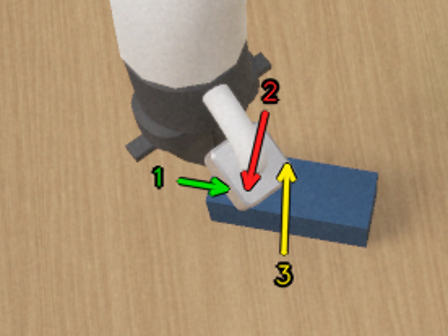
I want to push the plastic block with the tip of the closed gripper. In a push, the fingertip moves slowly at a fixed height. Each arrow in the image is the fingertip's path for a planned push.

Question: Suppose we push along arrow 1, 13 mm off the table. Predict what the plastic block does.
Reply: It slides along with almost no turn.
